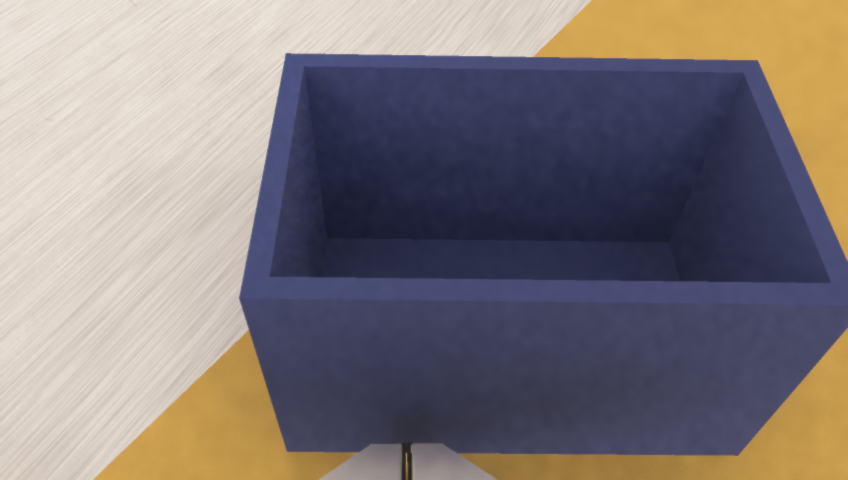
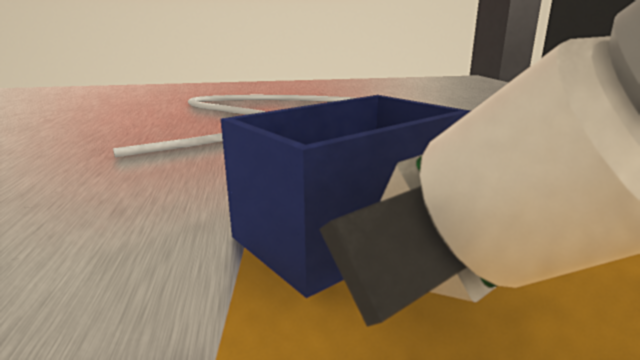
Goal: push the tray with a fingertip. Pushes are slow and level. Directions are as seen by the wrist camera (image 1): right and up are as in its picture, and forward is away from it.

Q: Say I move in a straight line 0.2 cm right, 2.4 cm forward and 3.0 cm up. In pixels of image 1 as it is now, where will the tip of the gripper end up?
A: [417, 306]

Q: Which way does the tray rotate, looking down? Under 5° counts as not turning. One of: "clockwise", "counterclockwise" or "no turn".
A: clockwise
